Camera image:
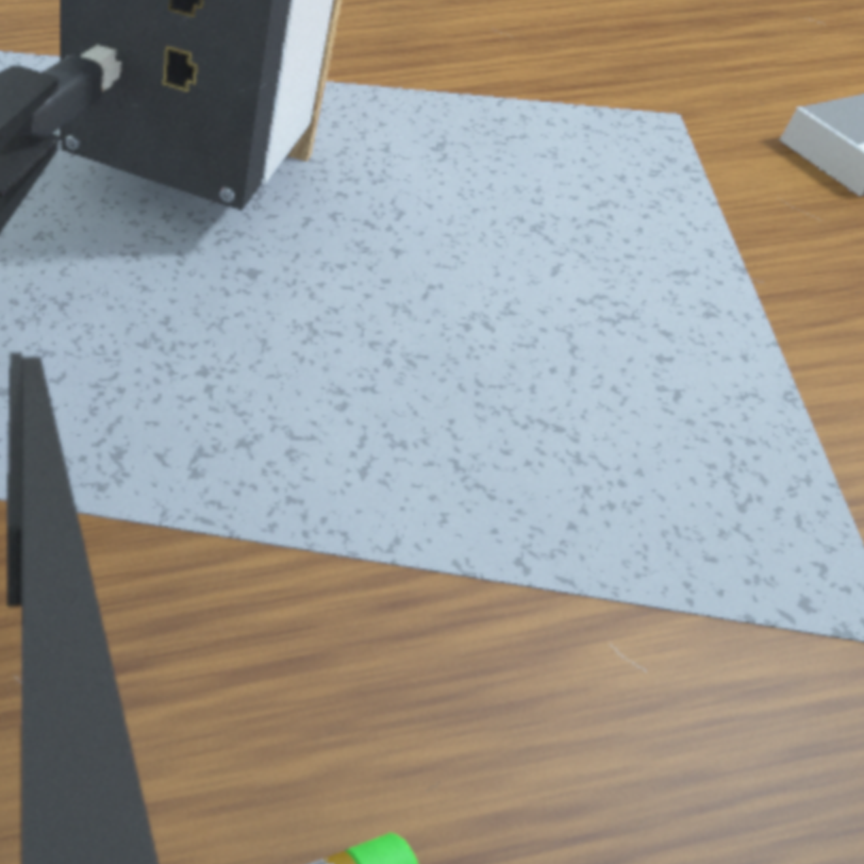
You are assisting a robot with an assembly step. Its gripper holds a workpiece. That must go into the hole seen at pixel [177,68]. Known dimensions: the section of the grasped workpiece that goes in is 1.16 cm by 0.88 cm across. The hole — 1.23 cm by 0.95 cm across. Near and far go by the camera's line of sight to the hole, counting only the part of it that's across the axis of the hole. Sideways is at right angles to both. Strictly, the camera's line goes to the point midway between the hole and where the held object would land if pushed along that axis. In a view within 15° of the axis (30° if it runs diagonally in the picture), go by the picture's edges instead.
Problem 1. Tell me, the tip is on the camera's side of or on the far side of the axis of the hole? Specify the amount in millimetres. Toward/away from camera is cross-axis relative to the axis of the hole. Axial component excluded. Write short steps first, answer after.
Tip at [105, 65], hole at [177, 68]
Gap along the axis ≈ 3.5 mm
Pushed straight in, it lands at [110, 60]
Its miss has a component of 42.4 px away from the camera
Scale that way ≈ 2.5 px/mm
Offset = 42.4 / 2.5 = 17.0 mm
Answer: Far side, 17.0 mm

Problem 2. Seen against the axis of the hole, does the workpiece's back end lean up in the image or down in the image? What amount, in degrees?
Up, 5°

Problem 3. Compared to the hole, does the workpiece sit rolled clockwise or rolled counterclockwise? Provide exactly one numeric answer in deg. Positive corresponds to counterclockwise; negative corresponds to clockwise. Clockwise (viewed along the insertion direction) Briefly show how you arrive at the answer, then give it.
Across its tip, its midline runs from [103, 82] to [107, 47]
Matched to the hole, that would run from [103, 82] to [107, 47]
So it's rolled about 0°
Answer: 0

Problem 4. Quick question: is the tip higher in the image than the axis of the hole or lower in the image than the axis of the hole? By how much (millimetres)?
Higher, 16.8 mm

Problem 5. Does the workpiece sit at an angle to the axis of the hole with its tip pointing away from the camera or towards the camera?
Away

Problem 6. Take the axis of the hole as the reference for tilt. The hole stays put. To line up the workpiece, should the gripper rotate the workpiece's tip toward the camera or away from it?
Rotate the tip 10° toward the camera.

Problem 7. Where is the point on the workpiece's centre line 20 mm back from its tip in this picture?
[75, 83]

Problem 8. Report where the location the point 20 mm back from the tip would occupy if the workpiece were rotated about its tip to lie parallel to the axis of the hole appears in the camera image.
[73, 94]

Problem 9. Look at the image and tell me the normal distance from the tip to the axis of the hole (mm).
23.8 mm
